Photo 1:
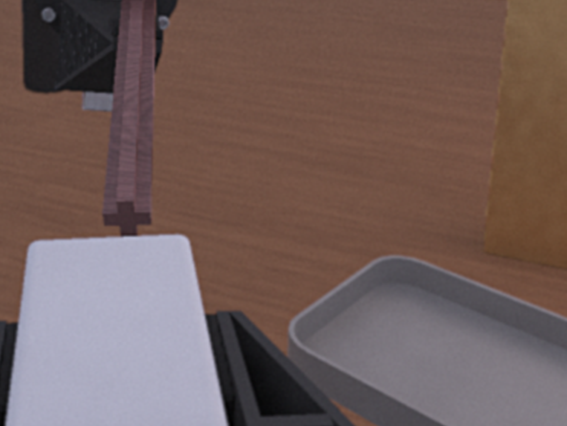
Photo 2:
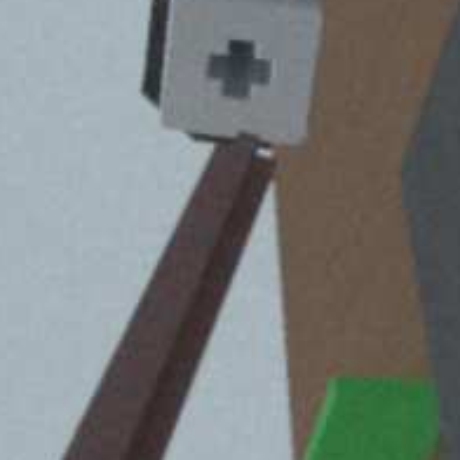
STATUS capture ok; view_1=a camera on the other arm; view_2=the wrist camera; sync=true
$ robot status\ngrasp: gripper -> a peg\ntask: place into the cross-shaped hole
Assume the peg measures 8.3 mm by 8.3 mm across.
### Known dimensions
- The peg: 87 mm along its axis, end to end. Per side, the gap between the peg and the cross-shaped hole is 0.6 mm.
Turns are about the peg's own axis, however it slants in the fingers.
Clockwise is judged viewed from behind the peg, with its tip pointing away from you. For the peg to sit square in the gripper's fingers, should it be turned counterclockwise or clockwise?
Counterclockwise
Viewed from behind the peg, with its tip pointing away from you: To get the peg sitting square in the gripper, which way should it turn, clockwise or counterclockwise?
Counterclockwise
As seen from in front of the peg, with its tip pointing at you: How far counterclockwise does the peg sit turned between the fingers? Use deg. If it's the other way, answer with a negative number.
9
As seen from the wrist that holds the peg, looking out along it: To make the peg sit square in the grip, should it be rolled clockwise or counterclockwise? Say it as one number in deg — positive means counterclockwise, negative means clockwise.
9
